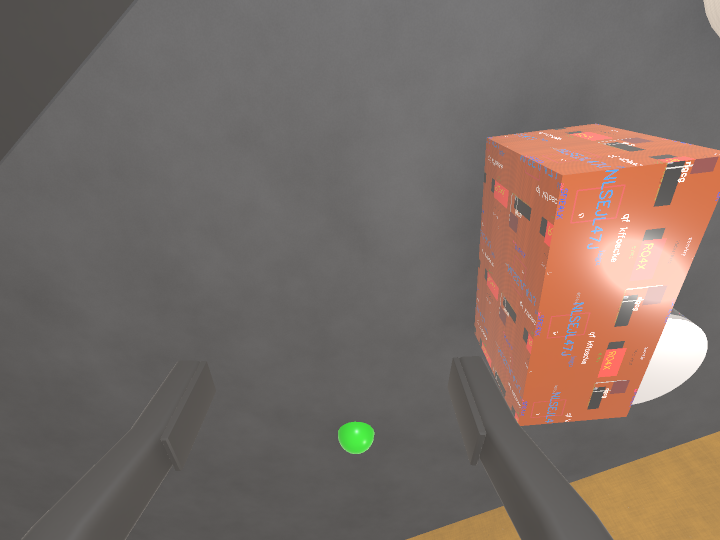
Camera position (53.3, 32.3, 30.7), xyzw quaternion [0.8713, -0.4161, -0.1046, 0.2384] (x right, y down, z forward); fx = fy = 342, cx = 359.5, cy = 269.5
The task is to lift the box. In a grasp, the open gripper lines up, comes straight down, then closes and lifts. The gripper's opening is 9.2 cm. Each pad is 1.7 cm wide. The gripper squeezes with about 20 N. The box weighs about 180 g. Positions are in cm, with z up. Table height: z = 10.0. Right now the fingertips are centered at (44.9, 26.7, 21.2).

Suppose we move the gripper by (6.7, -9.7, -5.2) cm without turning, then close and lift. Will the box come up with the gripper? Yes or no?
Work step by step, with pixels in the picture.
Open fingertips: (471, 311) and (641, 308)
Their height above the table: 6.0 cm
Way in: clear.
The fingers overlap it by 2.2 cm from their tips.
Width at the pads: 6.2 cm
Once gripped, the pads press on it head-on.
Weight: about 180 g
Center of mass: (556, 276), 1.0 cm horizontally from the middle of where it's gripped
The pads can hold that.
Answer: Yes
